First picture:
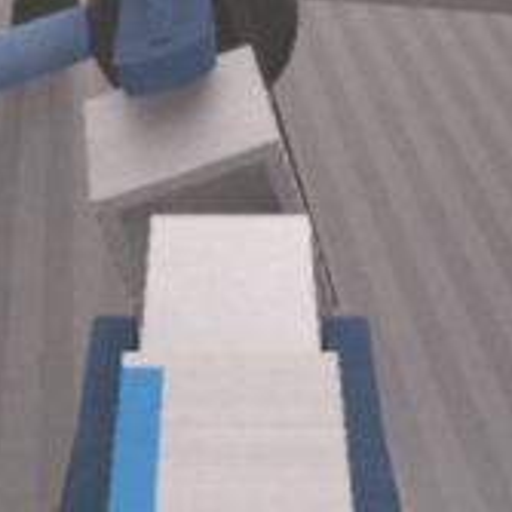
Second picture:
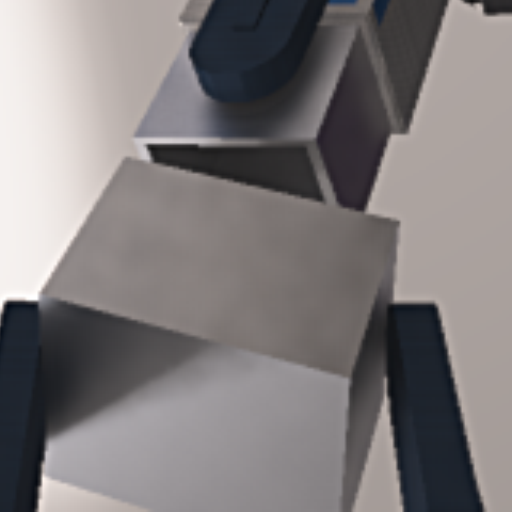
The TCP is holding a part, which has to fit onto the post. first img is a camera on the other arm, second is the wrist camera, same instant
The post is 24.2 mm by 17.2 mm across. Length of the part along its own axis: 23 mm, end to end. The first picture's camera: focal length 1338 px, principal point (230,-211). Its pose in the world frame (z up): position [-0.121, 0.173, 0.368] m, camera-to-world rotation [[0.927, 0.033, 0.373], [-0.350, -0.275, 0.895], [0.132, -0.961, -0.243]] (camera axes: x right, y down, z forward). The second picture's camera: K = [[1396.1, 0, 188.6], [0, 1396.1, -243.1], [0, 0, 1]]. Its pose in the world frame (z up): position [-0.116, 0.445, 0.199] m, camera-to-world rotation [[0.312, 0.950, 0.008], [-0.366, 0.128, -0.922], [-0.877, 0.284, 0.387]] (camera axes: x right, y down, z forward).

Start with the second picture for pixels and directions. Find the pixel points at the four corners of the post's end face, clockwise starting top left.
(132,137), (315,139), (353,249), (174,241)
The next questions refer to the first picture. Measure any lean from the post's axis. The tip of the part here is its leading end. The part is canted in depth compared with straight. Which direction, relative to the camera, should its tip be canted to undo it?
Away from the camera
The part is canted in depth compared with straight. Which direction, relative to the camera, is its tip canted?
Toward the camera
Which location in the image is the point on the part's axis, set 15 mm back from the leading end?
(206,197)
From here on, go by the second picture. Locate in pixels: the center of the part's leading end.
(255,273)
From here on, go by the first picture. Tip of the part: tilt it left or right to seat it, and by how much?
Left by 8°
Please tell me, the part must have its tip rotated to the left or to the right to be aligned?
To the left.
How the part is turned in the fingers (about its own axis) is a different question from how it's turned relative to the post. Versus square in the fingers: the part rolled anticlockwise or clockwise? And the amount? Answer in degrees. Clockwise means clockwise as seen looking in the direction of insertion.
1° clockwise
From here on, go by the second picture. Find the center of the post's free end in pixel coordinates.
(241,192)
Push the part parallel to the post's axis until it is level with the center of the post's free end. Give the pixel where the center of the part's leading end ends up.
(289,187)
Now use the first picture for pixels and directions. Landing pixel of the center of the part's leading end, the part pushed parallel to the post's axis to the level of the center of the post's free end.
(221,348)
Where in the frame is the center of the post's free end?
(230,303)
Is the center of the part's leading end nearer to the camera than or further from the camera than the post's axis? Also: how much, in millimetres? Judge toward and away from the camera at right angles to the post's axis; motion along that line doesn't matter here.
6.6 mm further
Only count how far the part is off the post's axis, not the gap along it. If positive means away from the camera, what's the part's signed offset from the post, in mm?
+6.6 mm
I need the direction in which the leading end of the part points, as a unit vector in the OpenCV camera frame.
[0.14, 0.30, -0.94]
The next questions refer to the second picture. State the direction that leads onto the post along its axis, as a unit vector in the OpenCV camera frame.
[0.34, -0.47, 0.81]
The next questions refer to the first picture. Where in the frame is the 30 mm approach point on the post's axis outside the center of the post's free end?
(230,143)
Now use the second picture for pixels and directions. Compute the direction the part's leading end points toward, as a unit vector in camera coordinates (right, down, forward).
[0.33, -0.34, 0.88]
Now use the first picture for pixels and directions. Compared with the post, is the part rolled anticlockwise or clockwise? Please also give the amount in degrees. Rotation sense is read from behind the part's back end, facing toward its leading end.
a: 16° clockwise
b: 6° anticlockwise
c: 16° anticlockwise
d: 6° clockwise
a
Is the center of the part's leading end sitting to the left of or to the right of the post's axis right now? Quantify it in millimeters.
1.0 mm left
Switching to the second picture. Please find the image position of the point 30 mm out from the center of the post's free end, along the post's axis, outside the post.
(151,401)
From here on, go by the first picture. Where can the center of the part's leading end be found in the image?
(221,268)
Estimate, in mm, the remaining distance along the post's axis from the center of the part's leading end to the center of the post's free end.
13.3 mm
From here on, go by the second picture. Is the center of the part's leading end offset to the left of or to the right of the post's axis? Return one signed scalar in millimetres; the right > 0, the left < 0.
5.0
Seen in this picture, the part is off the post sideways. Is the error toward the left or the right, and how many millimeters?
Toward the right, 5.0 mm
